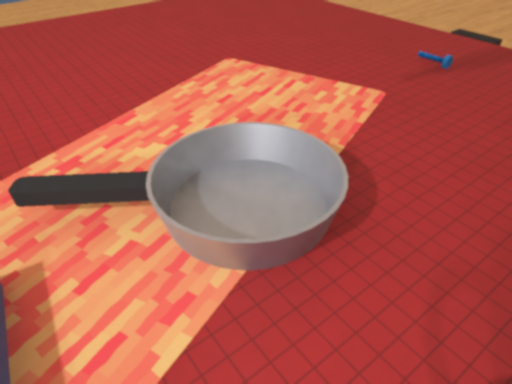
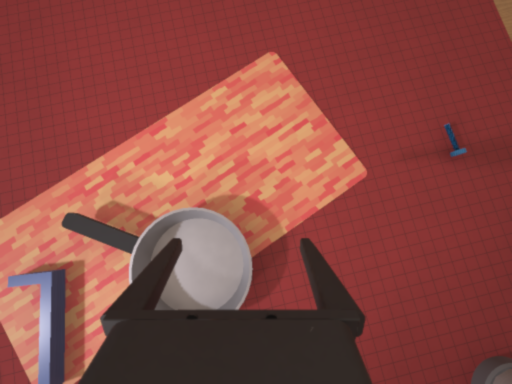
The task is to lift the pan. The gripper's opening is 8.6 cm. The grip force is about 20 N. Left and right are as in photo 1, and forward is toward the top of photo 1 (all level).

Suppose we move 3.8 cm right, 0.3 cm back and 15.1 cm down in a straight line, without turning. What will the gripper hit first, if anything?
Nothing
